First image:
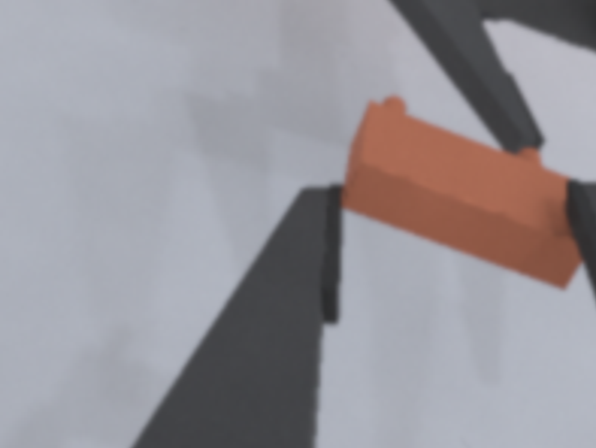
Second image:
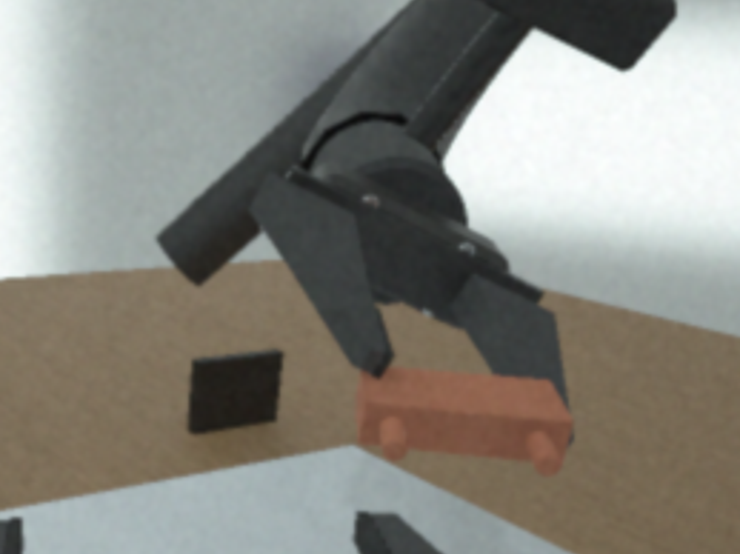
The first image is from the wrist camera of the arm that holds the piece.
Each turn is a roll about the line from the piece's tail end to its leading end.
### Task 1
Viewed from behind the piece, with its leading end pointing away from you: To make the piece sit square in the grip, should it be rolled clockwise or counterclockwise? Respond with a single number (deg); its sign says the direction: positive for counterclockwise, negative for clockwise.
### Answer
+23
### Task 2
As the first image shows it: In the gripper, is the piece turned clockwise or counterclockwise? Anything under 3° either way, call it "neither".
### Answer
clockwise
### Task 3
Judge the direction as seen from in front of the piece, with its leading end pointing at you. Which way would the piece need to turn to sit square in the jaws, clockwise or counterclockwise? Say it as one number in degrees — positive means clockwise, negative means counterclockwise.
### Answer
+23
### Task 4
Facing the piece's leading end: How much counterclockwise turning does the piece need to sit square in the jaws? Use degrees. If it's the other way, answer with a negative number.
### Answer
-23
